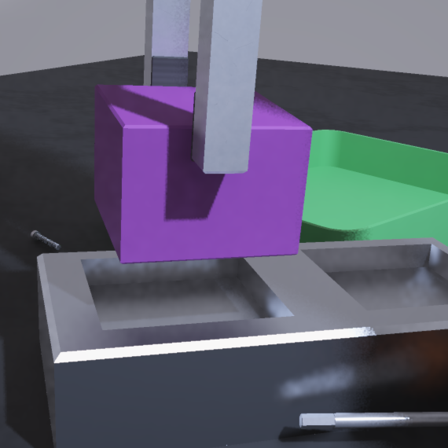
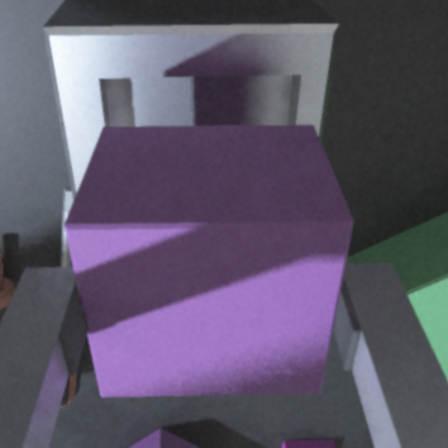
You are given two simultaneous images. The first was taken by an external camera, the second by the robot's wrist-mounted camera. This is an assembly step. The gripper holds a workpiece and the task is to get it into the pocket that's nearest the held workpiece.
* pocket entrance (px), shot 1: (180, 285)
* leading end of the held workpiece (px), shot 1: (190, 227)
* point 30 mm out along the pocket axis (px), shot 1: (183, 198)
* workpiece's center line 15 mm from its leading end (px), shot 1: (192, 182)
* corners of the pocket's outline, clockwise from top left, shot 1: (80, 259), (238, 252), (294, 315), (102, 330)
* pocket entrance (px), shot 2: (202, 162)
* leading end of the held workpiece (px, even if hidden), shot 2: (209, 207)
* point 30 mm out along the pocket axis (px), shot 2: (208, 222)
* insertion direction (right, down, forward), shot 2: [-0.08, -0.51, 0.86]
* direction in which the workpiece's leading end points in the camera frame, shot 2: [-0.02, -0.51, 0.86]
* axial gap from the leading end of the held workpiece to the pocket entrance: 20.0 mm
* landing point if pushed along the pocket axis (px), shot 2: (205, 169)
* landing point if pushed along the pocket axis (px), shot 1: (187, 284)
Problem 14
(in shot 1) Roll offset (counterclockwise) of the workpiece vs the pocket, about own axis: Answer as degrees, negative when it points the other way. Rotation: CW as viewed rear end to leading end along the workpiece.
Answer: 1
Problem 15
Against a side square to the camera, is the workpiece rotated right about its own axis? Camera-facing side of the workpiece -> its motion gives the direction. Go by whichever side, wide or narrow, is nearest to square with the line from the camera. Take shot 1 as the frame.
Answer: yes
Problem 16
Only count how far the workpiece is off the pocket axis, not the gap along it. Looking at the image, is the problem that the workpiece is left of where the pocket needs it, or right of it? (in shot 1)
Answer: It's right of it.
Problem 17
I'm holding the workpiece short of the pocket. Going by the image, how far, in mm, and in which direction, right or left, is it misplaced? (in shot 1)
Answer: 2.4 mm, right
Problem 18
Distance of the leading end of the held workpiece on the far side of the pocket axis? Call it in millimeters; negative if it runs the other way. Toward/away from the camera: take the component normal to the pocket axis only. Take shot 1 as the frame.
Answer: 1.7
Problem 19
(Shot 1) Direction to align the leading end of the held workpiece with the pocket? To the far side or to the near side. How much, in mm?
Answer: near side, 1.7 mm
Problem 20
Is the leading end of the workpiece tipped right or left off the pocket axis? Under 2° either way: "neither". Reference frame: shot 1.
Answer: neither
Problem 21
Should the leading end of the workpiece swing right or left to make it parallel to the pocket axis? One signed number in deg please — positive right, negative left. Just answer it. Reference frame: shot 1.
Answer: 1
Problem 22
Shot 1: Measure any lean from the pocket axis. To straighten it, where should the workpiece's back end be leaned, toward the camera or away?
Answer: It should be leaned away from the camera.
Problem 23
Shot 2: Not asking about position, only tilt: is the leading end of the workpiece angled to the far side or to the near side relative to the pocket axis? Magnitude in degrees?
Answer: 0°
